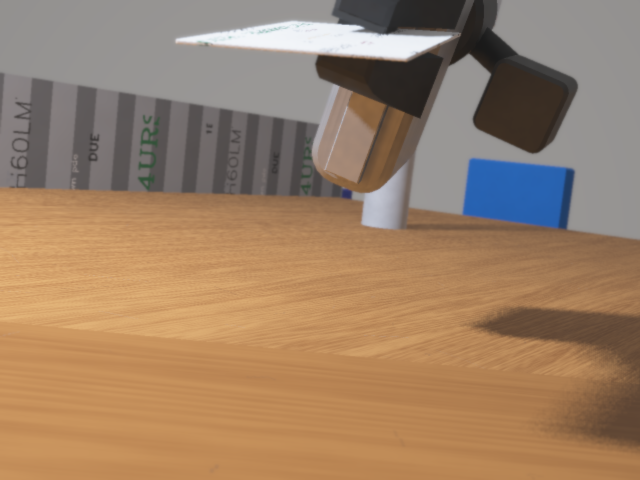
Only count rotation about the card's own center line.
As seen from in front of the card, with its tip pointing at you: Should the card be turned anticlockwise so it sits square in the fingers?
no
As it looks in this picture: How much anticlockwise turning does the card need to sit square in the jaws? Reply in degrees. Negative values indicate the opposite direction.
-16
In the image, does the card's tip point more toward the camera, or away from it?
toward
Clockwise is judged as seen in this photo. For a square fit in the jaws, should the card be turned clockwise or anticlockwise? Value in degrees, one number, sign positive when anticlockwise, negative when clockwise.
-16
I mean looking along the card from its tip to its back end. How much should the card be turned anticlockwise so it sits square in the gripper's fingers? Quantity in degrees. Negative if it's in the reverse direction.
-16
